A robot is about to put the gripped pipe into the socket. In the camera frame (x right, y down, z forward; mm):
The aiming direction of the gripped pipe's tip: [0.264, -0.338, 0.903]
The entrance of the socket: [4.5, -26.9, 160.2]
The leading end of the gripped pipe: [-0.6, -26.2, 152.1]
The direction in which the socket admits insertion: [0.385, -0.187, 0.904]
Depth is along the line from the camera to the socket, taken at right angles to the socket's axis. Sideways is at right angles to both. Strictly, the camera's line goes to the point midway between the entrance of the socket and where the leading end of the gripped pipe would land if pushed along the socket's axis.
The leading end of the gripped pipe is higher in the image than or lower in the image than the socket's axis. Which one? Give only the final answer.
Higher
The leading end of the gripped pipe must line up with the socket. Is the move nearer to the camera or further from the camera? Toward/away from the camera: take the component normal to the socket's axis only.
Nearer
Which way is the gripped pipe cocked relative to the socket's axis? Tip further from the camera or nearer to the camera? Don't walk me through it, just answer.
Further
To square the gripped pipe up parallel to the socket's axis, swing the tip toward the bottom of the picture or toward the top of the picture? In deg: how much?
9° down
